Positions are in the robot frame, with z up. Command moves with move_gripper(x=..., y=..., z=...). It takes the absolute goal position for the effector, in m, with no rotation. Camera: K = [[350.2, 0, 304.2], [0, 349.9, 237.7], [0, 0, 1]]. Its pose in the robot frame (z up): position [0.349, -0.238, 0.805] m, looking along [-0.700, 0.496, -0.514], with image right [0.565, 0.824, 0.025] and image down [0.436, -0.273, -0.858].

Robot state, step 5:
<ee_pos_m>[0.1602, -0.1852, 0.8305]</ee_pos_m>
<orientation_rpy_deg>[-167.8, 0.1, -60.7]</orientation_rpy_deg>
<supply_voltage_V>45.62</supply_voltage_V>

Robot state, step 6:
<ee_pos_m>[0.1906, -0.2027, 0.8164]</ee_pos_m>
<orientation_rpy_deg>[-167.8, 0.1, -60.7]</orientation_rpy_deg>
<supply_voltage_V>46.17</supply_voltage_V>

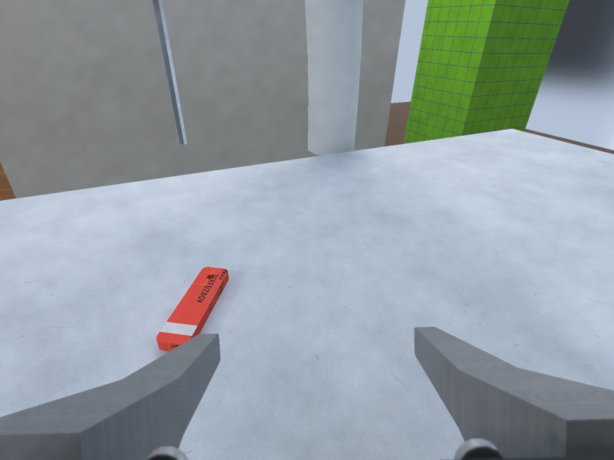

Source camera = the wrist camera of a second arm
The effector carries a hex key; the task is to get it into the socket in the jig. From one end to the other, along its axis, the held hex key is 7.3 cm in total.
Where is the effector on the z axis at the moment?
0.8164 m
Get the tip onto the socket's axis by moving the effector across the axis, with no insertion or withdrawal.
move_gripper(x=0.1881, y=-0.1979, z=0.8164)
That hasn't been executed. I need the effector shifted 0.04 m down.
move_gripper(x=0.1906, y=-0.2027, z=0.7764)
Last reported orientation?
[-167.8, 0.1, -60.7]
